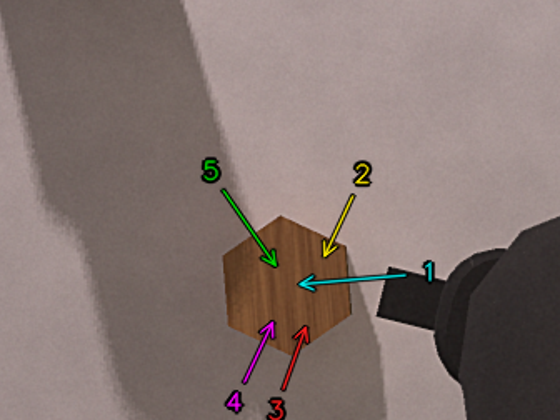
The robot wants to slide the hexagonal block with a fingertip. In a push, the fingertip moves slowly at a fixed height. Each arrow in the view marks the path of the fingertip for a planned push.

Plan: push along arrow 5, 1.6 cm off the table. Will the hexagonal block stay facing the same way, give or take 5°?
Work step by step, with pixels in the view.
The push goes from (223, 190) to (275, 265).
In the view, it goes mostly down.
The center of mass is at (288, 285).
The push's line passes through the center of mass.
Pushing down, through the center of mass, slides it with almost no turn.
Answer: Yes
